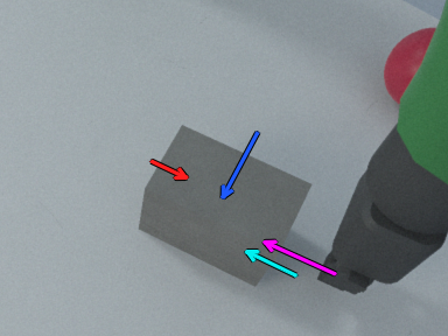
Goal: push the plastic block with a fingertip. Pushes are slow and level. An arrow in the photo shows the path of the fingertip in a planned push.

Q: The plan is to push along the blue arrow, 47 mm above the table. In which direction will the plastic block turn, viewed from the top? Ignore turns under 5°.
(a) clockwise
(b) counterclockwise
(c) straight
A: c
